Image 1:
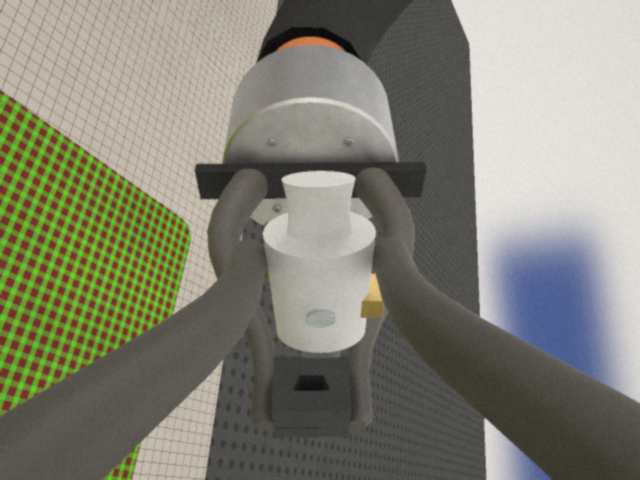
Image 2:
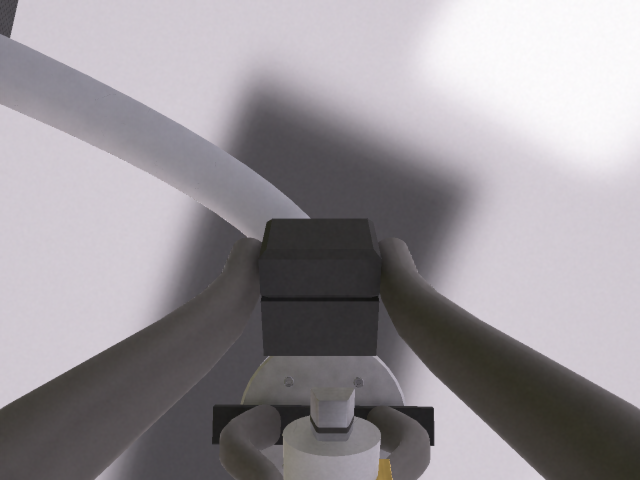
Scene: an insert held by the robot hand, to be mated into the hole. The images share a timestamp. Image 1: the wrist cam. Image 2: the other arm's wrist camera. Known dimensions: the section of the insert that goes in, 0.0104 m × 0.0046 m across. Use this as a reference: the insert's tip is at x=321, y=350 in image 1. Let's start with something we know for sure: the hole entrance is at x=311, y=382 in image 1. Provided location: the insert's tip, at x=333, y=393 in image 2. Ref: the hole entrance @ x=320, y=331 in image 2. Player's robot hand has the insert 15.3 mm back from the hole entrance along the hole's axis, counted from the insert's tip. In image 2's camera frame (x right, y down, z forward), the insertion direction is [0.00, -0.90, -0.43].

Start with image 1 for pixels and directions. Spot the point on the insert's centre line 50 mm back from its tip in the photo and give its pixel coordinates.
x=319, y=240
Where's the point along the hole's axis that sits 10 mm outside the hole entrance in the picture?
x=311, y=368
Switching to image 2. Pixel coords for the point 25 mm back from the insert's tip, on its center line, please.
x=330, y=472
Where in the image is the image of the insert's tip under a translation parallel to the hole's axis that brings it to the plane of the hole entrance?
x=333, y=338
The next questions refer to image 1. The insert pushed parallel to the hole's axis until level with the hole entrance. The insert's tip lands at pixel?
x=321, y=373
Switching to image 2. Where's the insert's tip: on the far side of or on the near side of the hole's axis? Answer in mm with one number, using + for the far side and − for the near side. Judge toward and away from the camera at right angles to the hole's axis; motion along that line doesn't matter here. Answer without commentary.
-2.8
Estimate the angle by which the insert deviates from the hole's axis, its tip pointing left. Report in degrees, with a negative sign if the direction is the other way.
-0.7
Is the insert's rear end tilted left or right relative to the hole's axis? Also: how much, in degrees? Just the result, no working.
Left, 0.7°
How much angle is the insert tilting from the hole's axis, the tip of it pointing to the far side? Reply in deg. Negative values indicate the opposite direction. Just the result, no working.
0.3
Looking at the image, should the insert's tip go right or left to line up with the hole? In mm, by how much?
Left, 3.0 mm
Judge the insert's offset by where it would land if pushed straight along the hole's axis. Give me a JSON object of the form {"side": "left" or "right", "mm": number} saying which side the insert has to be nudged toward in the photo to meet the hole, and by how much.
{"side": "left", "mm": 3.0}
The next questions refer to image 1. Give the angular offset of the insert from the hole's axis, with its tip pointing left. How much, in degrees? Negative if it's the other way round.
-0.7
